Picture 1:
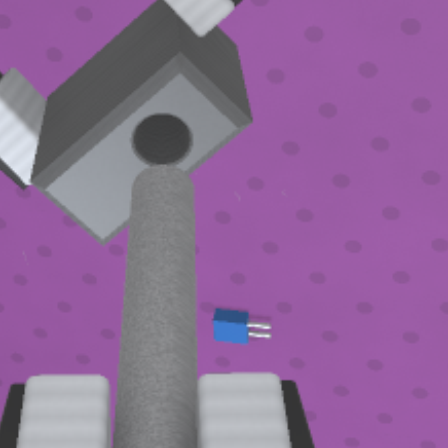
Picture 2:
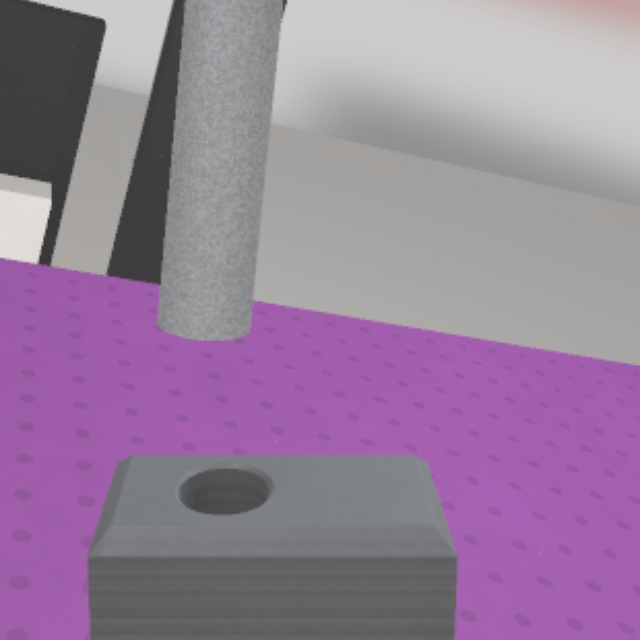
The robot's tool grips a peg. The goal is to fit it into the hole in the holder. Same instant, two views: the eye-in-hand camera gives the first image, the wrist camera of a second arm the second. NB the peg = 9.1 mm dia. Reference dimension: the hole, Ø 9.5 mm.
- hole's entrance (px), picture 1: (162, 140)
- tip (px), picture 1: (163, 190)
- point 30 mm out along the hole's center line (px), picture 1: (165, 256)
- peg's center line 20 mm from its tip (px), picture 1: (160, 294)
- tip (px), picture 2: (203, 325)
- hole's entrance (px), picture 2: (224, 487)
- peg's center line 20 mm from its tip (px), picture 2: (222, 123)
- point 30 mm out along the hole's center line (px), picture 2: (221, 206)
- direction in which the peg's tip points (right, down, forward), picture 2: [-0.10, 0.99, 0.13]
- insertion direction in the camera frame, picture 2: [0.00, 0.98, 0.19]
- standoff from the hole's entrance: 18 mm
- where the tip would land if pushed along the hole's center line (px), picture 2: (206, 498)
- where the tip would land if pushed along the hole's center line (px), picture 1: (161, 126)
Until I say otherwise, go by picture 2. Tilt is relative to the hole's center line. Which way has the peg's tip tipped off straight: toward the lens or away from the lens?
Toward the lens, by 2.7°.
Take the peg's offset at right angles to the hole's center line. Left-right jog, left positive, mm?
-2 mm
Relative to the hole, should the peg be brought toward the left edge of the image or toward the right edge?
It should be brought toward the right edge.
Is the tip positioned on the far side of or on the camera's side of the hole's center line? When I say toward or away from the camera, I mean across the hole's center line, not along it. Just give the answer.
camera's side
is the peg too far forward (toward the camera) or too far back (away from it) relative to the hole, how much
too far forward, 2 mm
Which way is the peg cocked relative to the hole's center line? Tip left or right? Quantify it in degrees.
6.0° left
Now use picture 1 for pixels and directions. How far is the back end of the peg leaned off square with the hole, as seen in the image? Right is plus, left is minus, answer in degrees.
-2.2°
